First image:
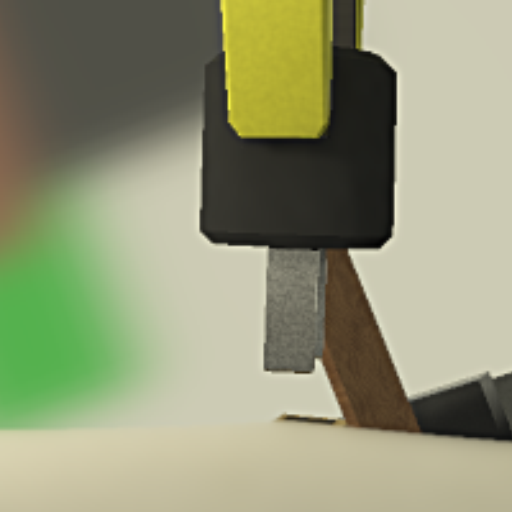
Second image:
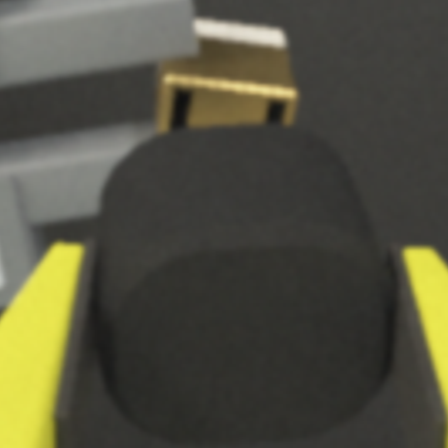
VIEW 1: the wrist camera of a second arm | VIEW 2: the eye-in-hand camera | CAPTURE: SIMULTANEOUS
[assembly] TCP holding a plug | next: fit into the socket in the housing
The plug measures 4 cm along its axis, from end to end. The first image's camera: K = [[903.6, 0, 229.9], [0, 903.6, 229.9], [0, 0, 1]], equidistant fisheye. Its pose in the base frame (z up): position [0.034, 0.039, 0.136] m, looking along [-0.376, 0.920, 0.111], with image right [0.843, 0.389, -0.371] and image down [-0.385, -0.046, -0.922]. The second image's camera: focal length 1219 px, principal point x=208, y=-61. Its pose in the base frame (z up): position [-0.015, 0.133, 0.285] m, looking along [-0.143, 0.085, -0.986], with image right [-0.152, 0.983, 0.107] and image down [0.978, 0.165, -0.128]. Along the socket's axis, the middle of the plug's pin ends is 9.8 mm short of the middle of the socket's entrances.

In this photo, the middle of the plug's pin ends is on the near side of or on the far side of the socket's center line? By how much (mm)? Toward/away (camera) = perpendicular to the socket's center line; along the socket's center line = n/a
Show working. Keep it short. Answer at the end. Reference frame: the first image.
The first image: tip at x=294, y=364, socket at x=296, y=431
The second image: tip at x=214, y=151, socket at x=226, y=119
Let g be the gap along the axis, d the offset away from the first image's camera, and s the offset to the right in the first image
s ≈ -0.5 mm
In the first image it looks 8.9 mm out along the axis: 0.96 g + 0.27 d = 8.9
In the second image it looks -2.0 mm across the axis (right is positive): 1.0 d + 0.03 s = -2.0
Solving: g = 9.8 mm, d = -2.0 mm
Answer: Near side, 2.0 mm
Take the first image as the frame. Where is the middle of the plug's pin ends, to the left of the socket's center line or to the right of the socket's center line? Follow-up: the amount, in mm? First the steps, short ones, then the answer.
Tip at x=294, y=364, socket at x=296, y=431
Gap along the axis ≈ 9.8 mm
Pushed straight in, it lands at x=292, y=435
Its miss has a component of 3.5 px left
Scale that way ≈ 7.36 px/mm
Offset = 3.5 / 7.36 = 0.5 mm
Answer: Left, 0.5 mm
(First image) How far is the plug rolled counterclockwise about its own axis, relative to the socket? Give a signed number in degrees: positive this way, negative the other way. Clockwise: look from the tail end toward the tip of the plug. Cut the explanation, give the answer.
10
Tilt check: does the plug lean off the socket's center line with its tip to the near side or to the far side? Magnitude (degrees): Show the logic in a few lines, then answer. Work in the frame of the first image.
If it were straight, the plug would be seen about 78° from end-on
It's seen about 81° from end-on
Its tail end leans 81 - 78 = 3° to the far side, so its tip points to the near side
Answer: Near side, 3 degrees
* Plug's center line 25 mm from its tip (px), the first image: x=301, y=176
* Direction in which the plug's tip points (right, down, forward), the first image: [-0.03, 1.00, 0.01]
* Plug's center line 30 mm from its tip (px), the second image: x=239, y=287
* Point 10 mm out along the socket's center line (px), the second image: x=230, y=153
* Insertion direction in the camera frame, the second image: [-0.03, -0.29, 0.96]
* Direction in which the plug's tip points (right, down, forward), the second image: [-0.08, -0.30, 0.95]
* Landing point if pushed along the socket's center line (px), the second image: x=212, y=118
